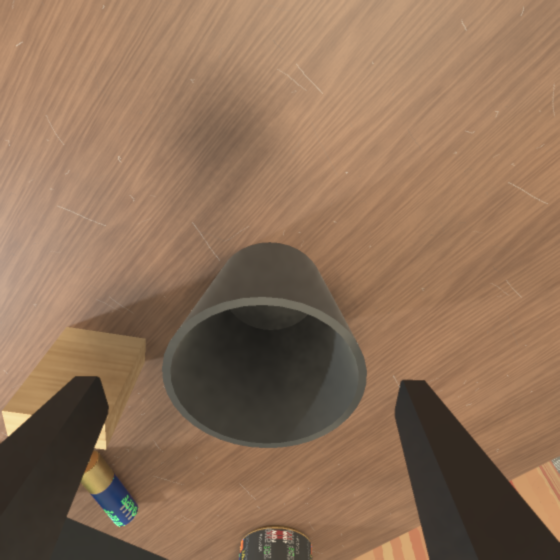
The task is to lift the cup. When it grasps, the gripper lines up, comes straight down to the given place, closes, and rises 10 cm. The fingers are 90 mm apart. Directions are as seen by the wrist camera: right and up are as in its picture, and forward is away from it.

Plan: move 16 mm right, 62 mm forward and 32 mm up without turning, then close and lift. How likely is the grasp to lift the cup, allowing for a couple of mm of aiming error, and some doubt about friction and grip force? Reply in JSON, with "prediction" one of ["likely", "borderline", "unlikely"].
{"prediction": "unlikely"}

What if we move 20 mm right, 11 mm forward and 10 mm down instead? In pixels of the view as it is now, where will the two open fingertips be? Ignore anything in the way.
(178, 413) and (447, 416)

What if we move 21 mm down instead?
(104, 461) and (397, 465)
